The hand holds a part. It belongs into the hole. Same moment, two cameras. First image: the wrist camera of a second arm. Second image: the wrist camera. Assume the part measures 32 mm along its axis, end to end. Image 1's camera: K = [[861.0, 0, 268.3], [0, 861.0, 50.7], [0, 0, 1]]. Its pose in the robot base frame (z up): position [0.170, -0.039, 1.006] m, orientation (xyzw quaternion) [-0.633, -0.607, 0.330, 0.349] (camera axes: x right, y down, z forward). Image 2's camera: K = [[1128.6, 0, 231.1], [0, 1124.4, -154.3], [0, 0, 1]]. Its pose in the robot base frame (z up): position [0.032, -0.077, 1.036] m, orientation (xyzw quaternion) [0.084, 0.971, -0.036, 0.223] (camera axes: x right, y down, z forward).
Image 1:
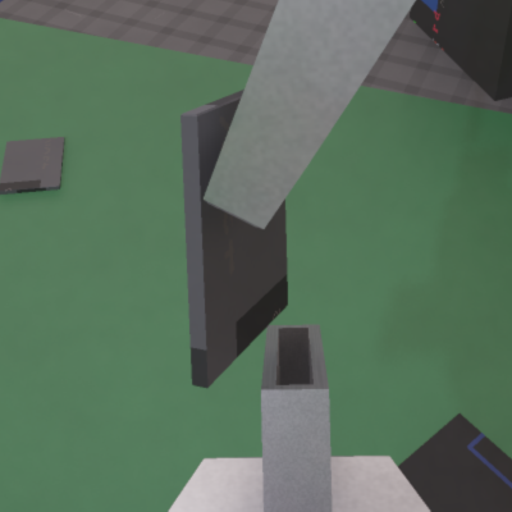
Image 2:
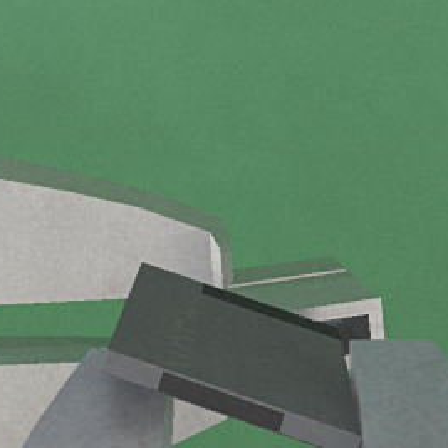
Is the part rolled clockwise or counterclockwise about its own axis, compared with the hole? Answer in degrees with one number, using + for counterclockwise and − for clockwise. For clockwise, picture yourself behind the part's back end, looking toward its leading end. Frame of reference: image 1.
-23

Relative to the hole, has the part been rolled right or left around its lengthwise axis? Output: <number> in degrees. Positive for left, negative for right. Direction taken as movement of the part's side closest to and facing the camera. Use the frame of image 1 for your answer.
+23
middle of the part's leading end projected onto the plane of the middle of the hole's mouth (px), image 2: [233, 298]
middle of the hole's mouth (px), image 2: [264, 348]
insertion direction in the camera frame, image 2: [-0.18, 0.13, 0.98]
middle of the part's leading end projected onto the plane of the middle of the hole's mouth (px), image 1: [245, 361]
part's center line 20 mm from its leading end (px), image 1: [239, 190]
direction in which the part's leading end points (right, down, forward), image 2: [0.02, 0.12, 0.99]

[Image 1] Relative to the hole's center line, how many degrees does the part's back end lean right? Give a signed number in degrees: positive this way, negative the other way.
0

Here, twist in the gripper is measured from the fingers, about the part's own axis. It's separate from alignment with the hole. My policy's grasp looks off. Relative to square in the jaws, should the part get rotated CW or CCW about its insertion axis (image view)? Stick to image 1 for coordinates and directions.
CCW

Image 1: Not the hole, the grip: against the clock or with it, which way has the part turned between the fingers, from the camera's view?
with
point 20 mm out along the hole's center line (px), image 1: [290, 198]
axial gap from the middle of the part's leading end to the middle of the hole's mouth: 2.3 mm

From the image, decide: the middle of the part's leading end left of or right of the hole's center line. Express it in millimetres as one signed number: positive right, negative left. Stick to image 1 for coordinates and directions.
-6.3

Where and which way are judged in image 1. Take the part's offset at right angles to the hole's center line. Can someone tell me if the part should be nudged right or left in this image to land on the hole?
It should be nudged right.
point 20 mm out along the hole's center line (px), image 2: [305, 408]
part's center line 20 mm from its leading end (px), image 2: [233, 360]
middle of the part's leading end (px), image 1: [244, 342]
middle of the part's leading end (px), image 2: [236, 303]

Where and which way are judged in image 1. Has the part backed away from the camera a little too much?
No
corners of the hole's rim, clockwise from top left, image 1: [278, 328], [308, 327], [313, 384], [275, 385]

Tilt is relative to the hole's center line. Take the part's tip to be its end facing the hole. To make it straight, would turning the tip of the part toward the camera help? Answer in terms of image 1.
Yes

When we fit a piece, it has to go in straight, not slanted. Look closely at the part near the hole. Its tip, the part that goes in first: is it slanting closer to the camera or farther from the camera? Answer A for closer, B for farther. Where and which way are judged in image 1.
B
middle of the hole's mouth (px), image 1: [294, 353]

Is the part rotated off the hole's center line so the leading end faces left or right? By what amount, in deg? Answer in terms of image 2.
11° right

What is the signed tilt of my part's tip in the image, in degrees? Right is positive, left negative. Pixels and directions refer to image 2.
11°
